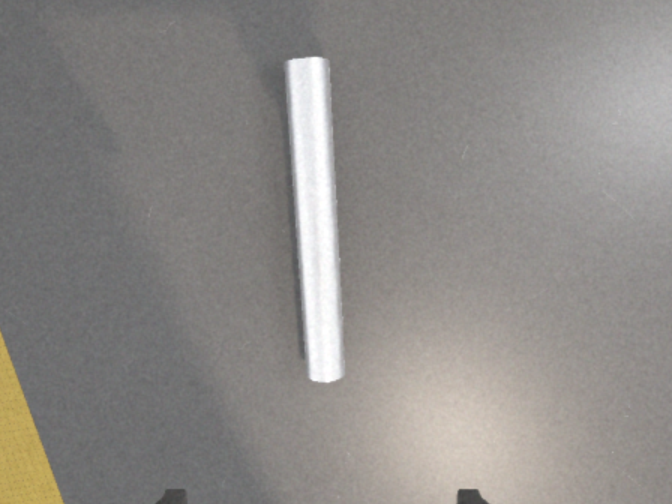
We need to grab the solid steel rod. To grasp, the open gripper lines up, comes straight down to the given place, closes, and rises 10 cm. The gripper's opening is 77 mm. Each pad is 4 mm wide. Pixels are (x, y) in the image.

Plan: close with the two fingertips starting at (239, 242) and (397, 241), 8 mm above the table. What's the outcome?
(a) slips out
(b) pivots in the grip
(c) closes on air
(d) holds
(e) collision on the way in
d
